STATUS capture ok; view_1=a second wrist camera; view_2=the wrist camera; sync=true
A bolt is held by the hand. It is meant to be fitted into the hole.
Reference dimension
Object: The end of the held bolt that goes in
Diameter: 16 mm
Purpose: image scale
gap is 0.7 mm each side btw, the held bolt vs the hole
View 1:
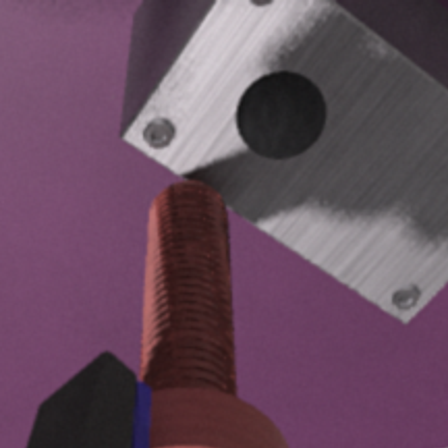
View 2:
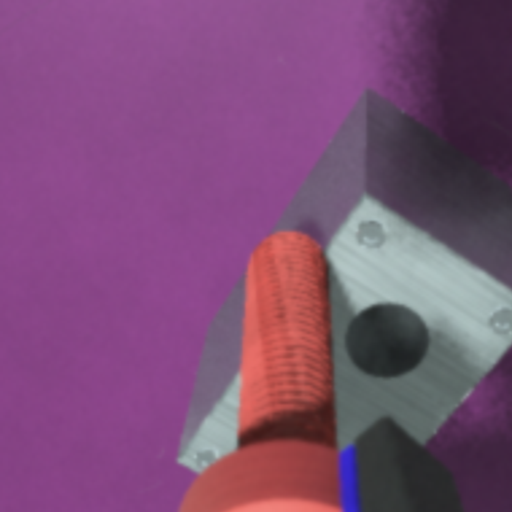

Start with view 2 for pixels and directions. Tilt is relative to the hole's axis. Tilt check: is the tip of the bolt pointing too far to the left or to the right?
left
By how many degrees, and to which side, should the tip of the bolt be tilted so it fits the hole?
3° to the right
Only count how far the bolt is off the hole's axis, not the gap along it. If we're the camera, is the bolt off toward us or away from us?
toward us
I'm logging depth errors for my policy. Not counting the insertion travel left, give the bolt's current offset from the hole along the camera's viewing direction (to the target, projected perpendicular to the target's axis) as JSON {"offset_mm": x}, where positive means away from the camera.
{"offset_mm": -16}
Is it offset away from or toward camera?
Toward
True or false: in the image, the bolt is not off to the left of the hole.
False
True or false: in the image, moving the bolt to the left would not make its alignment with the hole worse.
False
